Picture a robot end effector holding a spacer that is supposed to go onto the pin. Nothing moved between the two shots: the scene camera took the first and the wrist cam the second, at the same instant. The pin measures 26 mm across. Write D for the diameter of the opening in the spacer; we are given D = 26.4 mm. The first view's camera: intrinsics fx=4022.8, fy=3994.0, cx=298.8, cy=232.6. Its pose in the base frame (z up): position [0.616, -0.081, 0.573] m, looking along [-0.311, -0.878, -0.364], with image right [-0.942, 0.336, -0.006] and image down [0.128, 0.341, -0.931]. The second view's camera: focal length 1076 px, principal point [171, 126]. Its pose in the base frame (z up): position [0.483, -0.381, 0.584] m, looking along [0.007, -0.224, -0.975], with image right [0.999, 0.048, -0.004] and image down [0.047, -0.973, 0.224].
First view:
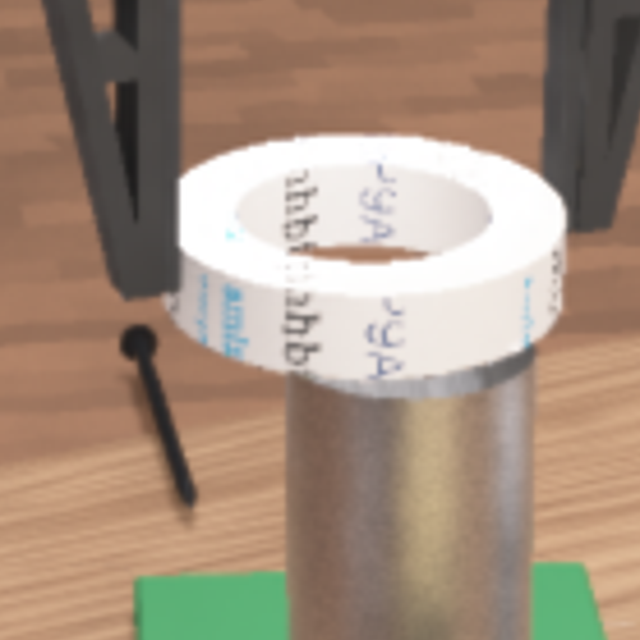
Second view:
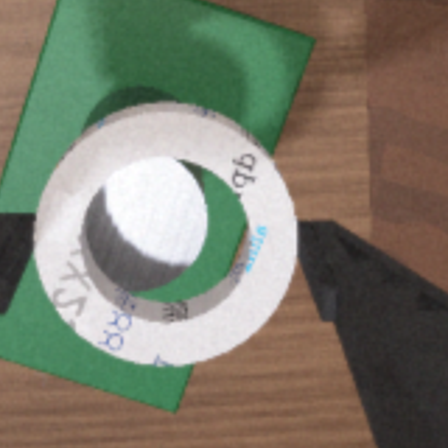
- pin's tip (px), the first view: [410, 348]
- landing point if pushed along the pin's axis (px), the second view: [166, 211]
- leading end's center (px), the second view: [166, 224]
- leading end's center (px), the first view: [362, 296]
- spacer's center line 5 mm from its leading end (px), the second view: [165, 233]
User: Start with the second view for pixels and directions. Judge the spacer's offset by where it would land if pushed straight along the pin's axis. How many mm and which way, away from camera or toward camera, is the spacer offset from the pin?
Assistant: 2.2 mm toward the camera.
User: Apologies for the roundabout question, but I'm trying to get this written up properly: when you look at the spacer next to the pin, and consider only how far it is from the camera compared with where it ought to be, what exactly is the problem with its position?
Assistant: It's too close to the camera
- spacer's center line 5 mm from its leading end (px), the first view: [363, 251]
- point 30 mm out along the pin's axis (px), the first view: [411, 75]
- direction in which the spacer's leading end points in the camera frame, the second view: [0.00, -0.18, 0.98]
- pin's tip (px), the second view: [130, 220]
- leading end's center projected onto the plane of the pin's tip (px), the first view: [362, 363]
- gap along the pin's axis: 7.5 mm
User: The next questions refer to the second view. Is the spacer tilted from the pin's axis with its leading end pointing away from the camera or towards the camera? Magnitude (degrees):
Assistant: away, 2°
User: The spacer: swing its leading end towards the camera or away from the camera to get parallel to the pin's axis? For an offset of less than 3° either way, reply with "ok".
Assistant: ok
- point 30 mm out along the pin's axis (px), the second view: [122, 285]
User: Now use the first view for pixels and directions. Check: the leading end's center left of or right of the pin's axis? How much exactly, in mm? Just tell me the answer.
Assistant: left, 4.9 mm
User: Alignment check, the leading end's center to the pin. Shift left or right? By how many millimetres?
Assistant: right, 4.9 mm
